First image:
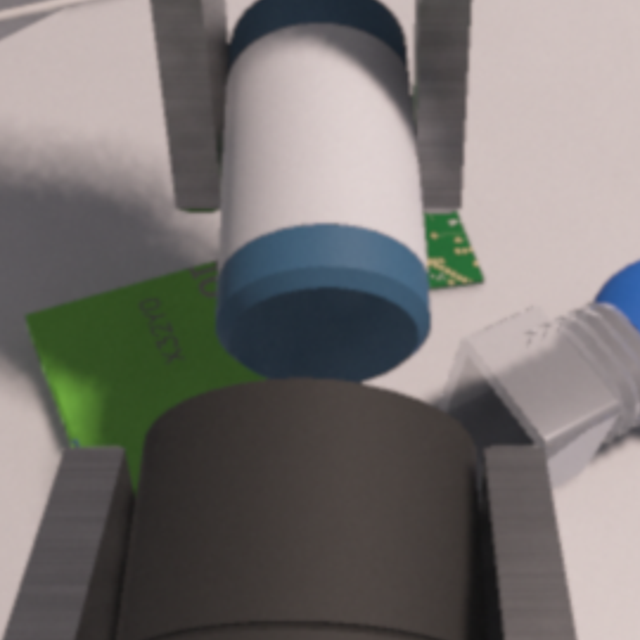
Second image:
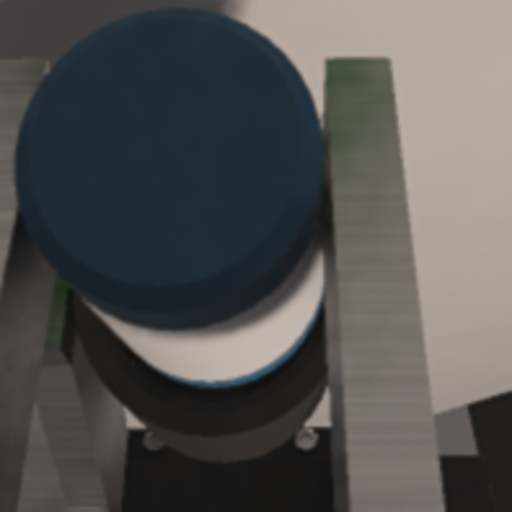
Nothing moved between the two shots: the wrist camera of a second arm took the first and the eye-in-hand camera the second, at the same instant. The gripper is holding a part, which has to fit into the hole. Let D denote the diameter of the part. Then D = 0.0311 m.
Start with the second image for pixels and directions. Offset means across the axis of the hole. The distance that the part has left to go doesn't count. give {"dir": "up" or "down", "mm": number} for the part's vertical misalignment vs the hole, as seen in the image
{"dir": "down", "mm": 2.2}

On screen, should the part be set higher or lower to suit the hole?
higher

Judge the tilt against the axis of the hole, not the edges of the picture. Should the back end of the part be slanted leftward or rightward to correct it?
It should be slanted rightward.

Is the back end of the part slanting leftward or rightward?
It slants leftward.

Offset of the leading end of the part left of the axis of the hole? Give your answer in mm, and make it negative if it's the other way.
-1.5

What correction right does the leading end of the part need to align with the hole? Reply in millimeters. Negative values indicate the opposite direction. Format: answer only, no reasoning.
-1.5
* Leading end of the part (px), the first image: (324, 341)
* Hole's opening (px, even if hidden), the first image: (310, 460)
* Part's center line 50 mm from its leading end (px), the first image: (319, 91)
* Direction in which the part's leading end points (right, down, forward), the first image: [0.05, 0.83, -0.55]
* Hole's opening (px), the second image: (214, 282)
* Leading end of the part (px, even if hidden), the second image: (218, 273)
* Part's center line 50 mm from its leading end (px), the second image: (178, 175)
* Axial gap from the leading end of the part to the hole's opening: 17.7 mm
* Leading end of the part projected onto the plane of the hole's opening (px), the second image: (223, 296)
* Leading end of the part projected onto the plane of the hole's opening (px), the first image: (320, 453)

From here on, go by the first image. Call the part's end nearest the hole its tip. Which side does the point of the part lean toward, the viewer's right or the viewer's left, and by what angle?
The viewer's right, 3°
